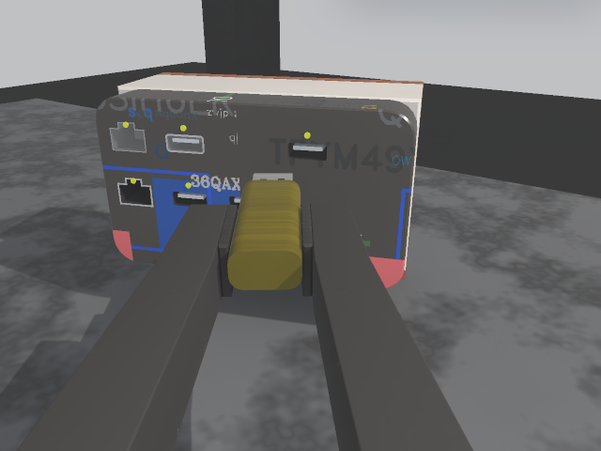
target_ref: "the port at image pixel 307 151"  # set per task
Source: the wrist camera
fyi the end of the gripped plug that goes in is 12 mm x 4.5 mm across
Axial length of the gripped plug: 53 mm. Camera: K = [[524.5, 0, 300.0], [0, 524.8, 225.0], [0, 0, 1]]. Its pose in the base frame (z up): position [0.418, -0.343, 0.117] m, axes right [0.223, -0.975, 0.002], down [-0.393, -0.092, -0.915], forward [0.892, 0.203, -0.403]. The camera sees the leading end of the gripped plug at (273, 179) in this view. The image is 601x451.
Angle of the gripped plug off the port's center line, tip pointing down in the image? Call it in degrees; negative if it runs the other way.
-3.0

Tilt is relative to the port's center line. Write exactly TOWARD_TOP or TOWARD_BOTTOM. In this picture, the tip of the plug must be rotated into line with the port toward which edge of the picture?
TOWARD_BOTTOM

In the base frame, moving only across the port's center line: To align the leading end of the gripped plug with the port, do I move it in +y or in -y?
-y

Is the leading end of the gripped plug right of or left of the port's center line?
left

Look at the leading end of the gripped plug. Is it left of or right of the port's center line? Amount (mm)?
left, 8.3 mm

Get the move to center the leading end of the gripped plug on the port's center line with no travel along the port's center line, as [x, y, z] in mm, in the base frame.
[0.0, -8.3, 6.3]

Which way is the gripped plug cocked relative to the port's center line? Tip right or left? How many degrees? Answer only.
left, 13.6°

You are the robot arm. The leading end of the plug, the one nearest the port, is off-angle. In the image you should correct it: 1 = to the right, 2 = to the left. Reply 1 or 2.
1

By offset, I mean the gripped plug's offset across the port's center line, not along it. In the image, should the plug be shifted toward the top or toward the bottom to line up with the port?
Toward the top

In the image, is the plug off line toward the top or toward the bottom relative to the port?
Toward the bottom

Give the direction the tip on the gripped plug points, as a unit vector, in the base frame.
[0.97, 0.24, 0.05]

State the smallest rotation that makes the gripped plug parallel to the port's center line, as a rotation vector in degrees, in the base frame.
[0, 3, -14]

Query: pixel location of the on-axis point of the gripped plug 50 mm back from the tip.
(265, 263)

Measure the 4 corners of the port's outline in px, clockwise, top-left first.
(287, 142), (326, 145), (326, 161), (288, 158)

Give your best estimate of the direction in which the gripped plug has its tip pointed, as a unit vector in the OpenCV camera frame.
[-0.01, -0.45, 0.89]

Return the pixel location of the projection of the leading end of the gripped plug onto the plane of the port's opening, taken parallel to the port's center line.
(282, 168)
